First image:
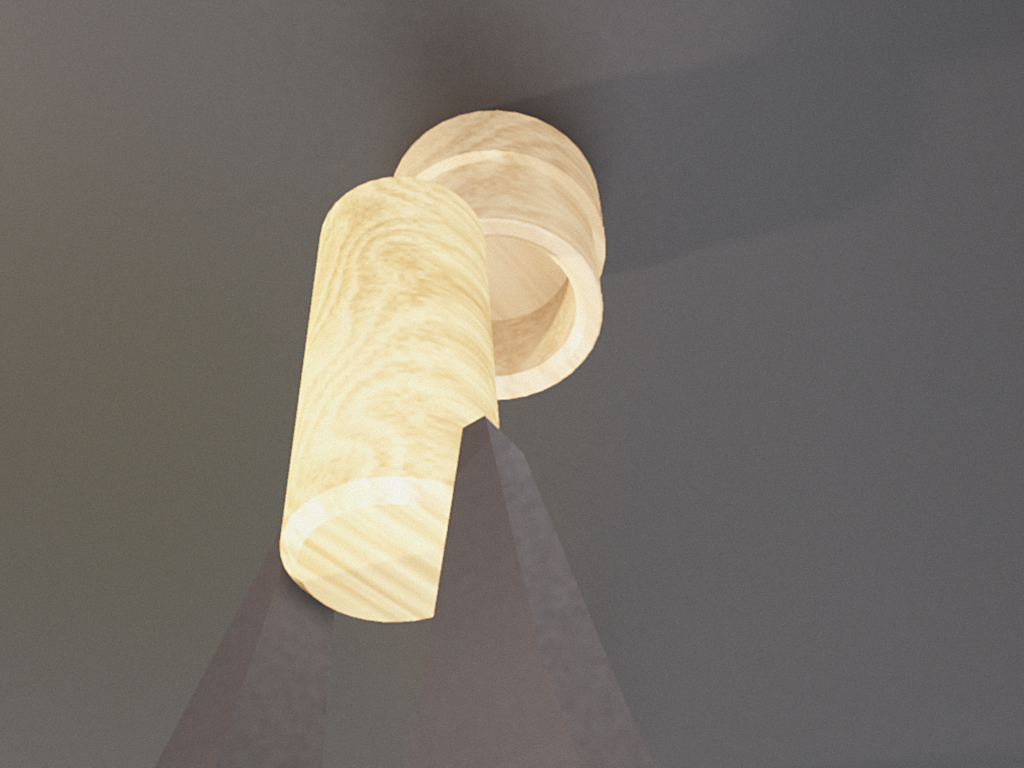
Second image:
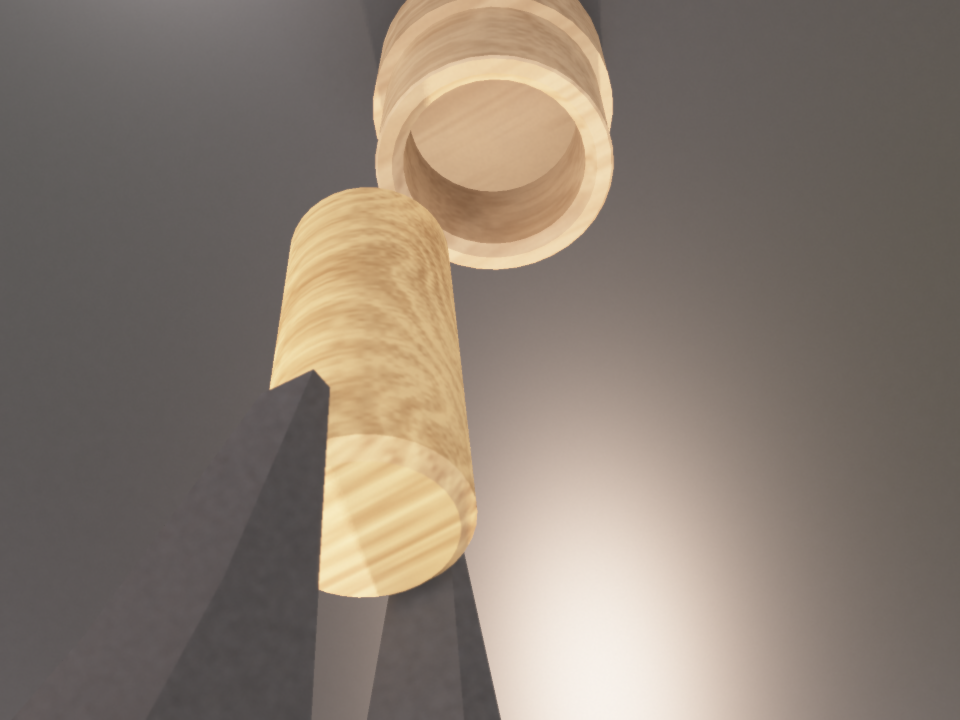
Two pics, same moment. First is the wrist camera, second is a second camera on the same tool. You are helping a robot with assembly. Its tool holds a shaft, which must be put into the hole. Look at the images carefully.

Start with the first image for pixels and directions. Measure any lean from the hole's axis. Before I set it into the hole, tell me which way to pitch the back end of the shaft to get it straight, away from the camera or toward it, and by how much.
Toward the camera by 4°
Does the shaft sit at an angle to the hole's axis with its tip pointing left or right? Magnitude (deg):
4° left
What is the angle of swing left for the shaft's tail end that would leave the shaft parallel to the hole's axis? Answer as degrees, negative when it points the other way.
4
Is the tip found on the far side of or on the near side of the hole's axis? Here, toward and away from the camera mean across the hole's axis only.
near side
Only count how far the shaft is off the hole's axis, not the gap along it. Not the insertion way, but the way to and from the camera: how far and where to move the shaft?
17.3 mm farther from the camera
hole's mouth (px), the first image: (492, 316)
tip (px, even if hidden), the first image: (403, 240)
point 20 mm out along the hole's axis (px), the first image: (490, 389)
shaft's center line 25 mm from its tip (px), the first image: (401, 345)
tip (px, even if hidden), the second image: (370, 253)
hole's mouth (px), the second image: (494, 171)
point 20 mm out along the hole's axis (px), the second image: (496, 237)
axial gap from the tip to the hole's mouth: 6.2 mm
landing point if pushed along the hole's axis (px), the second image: (373, 232)
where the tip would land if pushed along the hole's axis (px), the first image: (406, 220)
